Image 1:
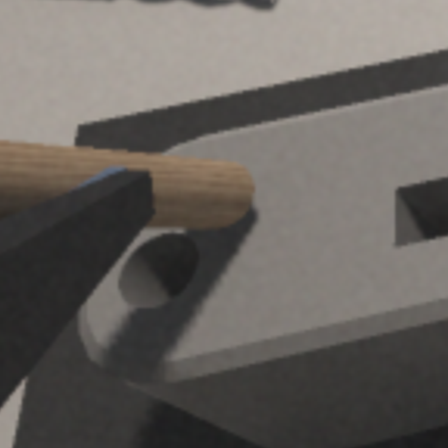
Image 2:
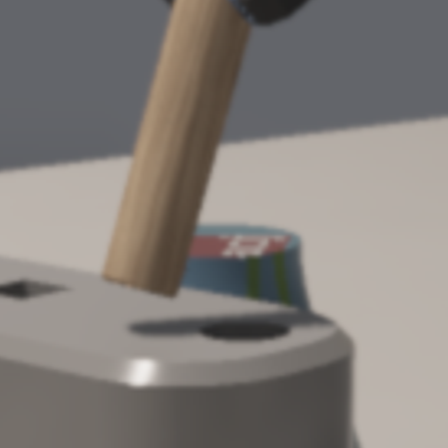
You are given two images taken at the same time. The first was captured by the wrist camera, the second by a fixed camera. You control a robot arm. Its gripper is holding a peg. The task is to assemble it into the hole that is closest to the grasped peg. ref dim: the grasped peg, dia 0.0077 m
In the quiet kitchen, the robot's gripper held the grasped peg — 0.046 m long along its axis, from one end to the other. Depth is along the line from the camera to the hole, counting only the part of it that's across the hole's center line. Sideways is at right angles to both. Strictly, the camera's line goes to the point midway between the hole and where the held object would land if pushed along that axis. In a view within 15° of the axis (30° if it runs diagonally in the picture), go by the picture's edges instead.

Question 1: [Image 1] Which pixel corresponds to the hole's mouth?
[158, 269]

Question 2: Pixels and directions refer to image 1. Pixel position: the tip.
[224, 194]

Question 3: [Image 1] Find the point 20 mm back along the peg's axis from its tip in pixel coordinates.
[119, 189]

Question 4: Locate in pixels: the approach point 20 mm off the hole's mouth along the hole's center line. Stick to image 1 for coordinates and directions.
[60, 207]

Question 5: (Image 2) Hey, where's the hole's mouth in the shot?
[244, 331]

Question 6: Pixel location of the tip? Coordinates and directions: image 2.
[138, 289]

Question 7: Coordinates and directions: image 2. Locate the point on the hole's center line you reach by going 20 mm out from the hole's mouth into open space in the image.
[245, 121]

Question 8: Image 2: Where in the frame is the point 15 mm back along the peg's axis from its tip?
[179, 137]

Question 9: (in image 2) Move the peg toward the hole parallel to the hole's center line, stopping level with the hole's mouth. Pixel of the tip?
[138, 329]

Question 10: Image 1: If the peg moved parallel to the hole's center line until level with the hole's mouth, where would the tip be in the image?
[239, 206]

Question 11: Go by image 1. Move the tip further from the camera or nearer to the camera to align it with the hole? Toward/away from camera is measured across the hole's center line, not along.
further

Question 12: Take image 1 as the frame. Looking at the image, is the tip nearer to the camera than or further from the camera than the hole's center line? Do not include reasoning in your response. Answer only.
nearer

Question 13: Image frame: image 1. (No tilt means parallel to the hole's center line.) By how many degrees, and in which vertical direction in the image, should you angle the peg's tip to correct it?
17° down

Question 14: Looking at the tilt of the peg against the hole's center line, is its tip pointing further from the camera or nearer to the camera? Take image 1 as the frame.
further

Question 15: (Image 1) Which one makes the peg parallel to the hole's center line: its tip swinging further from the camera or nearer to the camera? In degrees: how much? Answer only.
11° nearer

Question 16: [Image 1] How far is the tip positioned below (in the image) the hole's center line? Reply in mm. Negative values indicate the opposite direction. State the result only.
-10.1

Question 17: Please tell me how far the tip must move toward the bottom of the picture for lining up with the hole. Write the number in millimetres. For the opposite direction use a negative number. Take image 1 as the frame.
+10.1

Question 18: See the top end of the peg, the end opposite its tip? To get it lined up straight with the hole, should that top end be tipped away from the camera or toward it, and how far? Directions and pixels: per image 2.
Toward the camera, 12 degrees.

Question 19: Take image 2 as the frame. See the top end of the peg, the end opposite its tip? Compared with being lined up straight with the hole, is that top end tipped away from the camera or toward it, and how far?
Away from the camera, 12 degrees.
